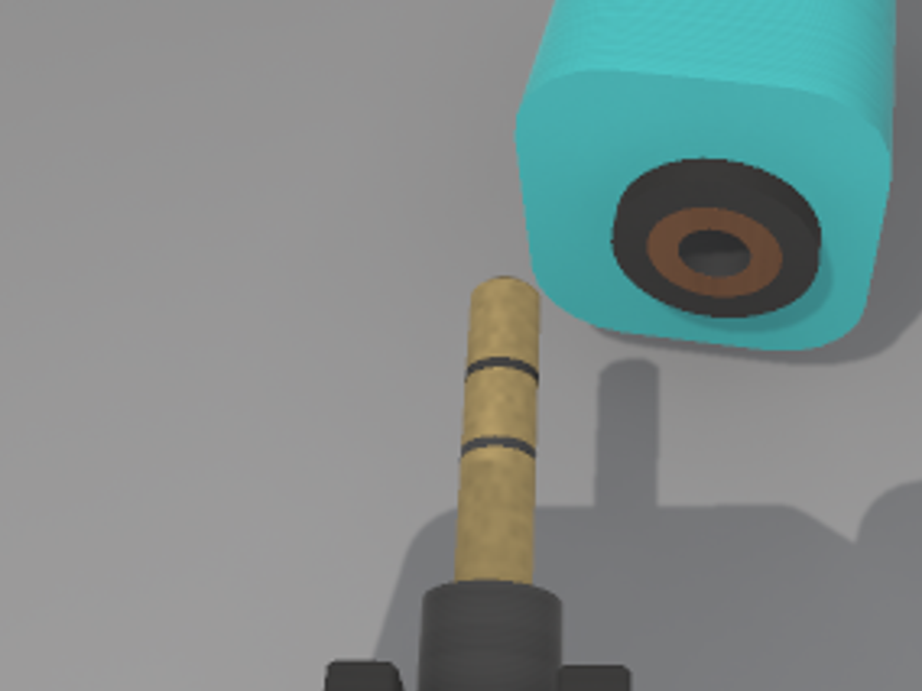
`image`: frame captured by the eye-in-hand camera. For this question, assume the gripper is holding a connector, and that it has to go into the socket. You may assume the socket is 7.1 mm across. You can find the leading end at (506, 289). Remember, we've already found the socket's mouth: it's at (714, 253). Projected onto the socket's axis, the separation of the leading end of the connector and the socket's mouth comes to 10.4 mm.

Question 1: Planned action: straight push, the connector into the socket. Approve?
Not yet. Swing the connector's back end 10.8 degrees left and 2.5 degrees closer to the camera, pivoting on its leading end. Move the connector 18.2 mm right and 0.9 mm farther from the camera. Then guide it straight in.

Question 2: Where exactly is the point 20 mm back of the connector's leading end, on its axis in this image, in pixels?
(496, 490)

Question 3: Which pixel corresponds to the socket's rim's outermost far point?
(707, 275)

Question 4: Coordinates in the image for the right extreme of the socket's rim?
(750, 262)

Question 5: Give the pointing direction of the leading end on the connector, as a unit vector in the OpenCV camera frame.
[0.00, -0.85, 0.52]

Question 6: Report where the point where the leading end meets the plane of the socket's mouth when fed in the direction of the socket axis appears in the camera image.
(530, 205)
